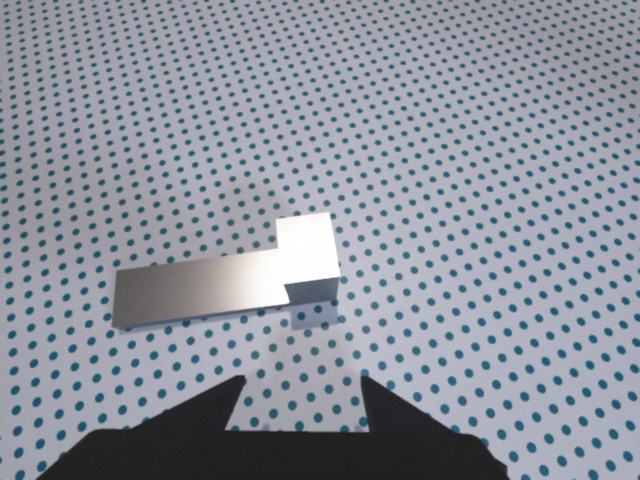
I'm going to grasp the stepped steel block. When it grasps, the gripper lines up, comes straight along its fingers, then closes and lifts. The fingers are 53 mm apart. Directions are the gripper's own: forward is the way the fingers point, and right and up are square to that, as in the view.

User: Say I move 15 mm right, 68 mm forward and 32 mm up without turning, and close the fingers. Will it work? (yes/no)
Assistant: no

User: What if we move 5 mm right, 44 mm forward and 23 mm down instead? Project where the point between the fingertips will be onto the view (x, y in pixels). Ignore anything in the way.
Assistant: (315, 384)
